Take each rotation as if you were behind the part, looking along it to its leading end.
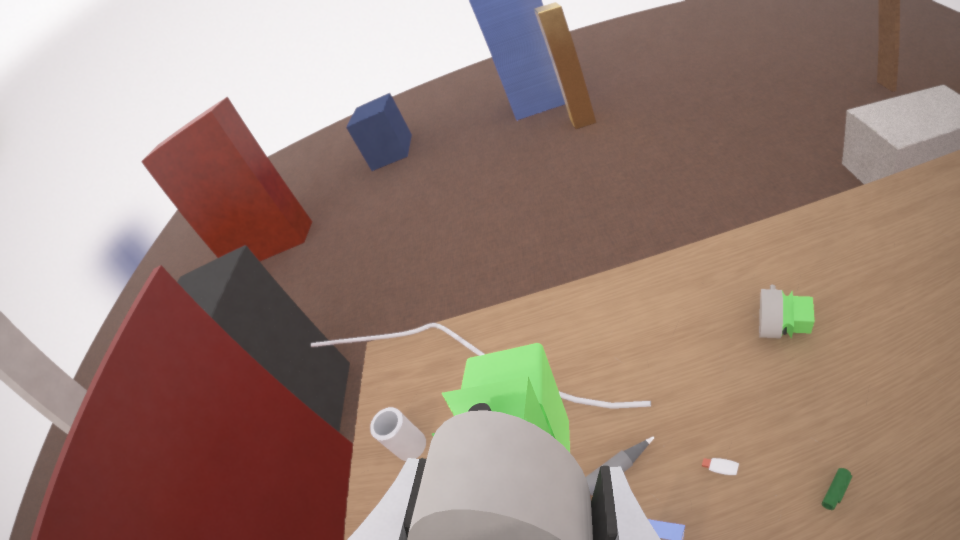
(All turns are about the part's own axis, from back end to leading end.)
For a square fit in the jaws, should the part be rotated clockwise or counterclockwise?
clockwise

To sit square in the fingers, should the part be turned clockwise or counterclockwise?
clockwise
